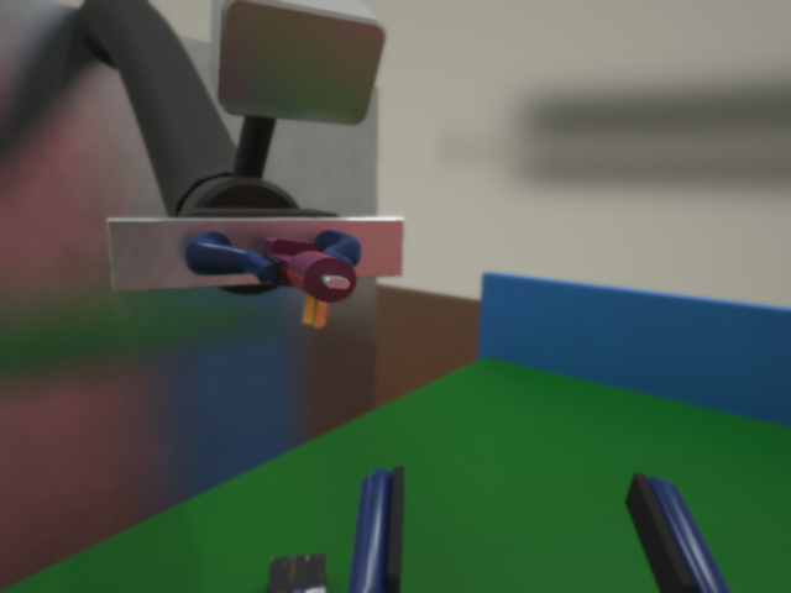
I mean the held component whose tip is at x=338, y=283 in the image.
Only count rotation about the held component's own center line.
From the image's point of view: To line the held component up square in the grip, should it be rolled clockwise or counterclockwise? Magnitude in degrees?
counterclockwise, 8°
